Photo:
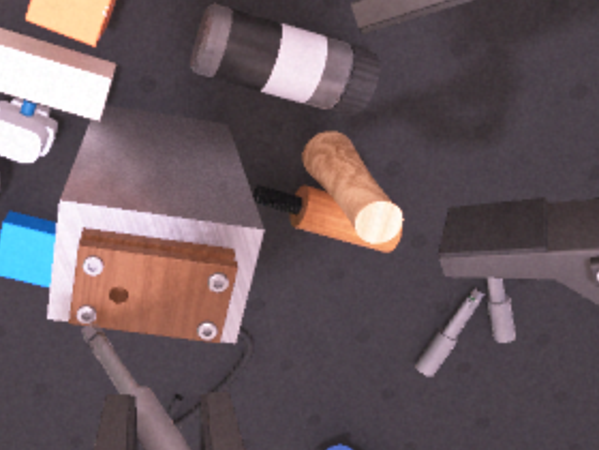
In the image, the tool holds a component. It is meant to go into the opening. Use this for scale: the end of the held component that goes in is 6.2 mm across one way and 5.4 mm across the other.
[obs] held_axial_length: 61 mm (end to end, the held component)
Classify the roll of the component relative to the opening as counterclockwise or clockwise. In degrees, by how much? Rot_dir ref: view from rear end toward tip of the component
Unclear from this view: somewhere between 2° clockwise and 29° counterclockwise. I'd look again from closer, or from another side.

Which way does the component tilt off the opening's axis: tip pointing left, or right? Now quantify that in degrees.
left, 30°

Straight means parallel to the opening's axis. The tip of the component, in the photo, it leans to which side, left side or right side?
left

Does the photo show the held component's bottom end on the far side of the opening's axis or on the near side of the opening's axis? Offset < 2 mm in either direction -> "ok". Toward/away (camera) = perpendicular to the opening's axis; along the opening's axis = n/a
far side

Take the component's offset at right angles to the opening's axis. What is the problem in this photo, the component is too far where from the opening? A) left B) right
A

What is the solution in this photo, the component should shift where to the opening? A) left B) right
B

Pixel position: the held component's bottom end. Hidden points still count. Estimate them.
(90, 329)

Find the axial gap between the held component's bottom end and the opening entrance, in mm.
4 mm

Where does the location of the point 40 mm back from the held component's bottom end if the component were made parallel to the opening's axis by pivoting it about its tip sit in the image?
(71, 432)

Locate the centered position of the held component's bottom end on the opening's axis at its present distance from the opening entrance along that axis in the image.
(117, 302)

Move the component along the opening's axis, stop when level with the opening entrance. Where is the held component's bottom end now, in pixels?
(91, 322)
